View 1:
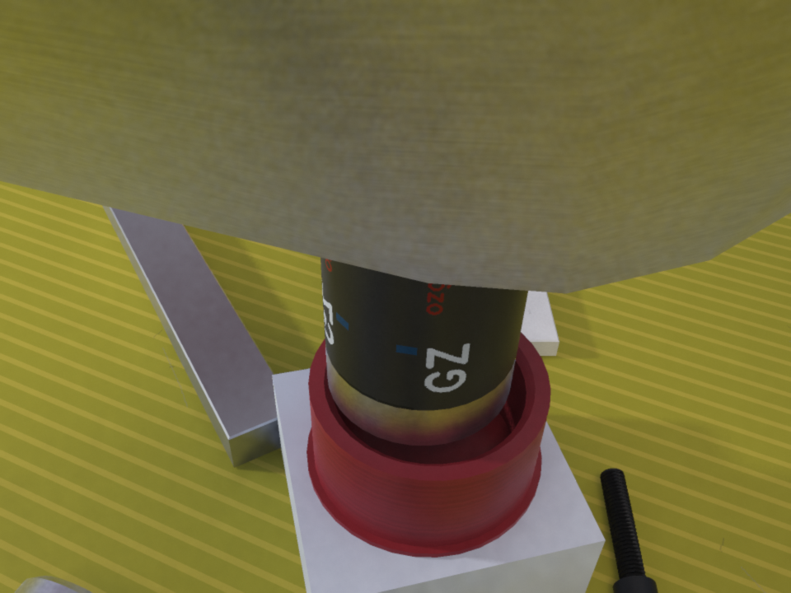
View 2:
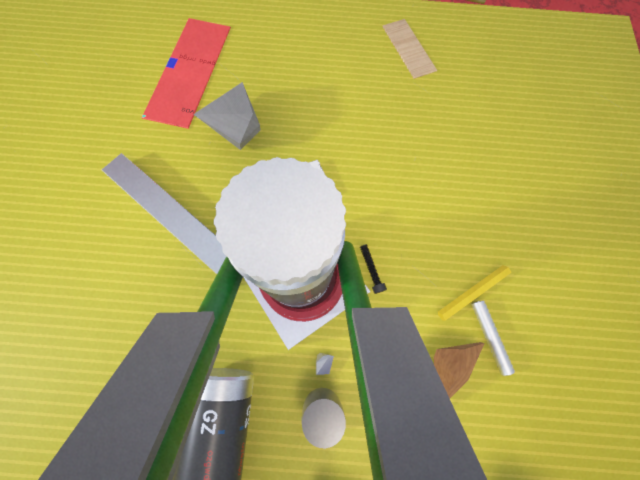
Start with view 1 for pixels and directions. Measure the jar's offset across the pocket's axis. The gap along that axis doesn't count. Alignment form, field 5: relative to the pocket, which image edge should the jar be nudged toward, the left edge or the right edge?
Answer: Right edge
